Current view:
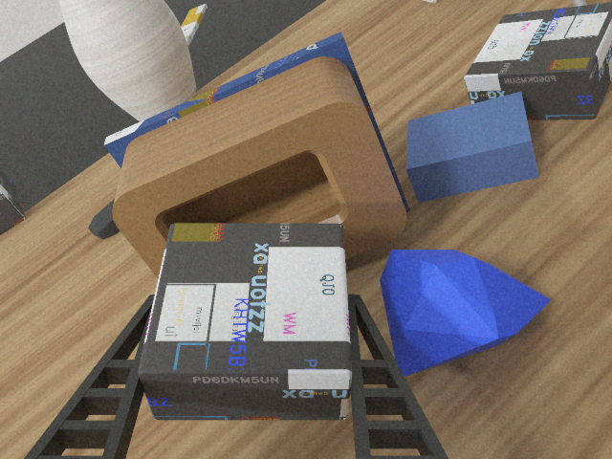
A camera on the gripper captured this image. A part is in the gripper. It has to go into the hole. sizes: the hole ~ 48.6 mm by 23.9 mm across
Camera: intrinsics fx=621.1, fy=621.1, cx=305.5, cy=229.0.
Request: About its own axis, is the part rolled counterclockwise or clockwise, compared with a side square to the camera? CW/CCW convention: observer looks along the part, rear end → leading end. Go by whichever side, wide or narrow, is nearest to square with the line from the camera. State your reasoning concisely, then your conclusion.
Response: Across its leading end, its midline runs from (177, 249) to (339, 249)
Square to the camera, that would run from (176, 243) to (338, 255)
So it's rolled about 6° counterclockwise
=> Counterclockwise
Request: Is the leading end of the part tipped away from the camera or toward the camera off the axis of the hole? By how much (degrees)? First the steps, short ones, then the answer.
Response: Leading end at (258, 249)
30 mm back along its center line: (251, 339)
If it were straight, that would be at (266, 327)
The difference has a component of 11.6 px away from the camera
At about 2.9 px/mm, that's 11.6 / 2.9 = 4.0 mm
Its rear end leans asin(4.0 / 30) = 8° that way, so its leading end points toward the camera
=> Toward, 8°
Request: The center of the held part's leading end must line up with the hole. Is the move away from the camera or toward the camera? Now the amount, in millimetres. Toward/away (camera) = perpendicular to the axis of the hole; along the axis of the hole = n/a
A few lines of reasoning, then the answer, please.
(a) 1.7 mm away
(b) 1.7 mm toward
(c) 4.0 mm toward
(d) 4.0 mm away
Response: Leading end at (258, 249), hole at (253, 217)
Gap along the axis ≈ 12.7 mm
Pushed straight in, it lands at (256, 222)
Its miss has a component of 4.8 px away from the camera
Scale that way ≈ 2.77 px/mm
Offset = 4.8 / 2.77 = 1.7 mm
=> b
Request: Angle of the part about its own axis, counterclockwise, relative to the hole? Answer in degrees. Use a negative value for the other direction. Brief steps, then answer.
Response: Across its leading end, its midline runs from (177, 249) to (339, 249)
Matched to the hole, that would run from (187, 269) to (334, 227)
So it's rolled about 22° clockwise
=> -22
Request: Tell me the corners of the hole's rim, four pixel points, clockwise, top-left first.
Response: (158, 219), (314, 153), (344, 216), (198, 275)
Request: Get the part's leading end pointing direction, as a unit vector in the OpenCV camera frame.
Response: [0.00, -0.71, 0.71]
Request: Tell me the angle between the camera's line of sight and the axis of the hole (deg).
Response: 36°
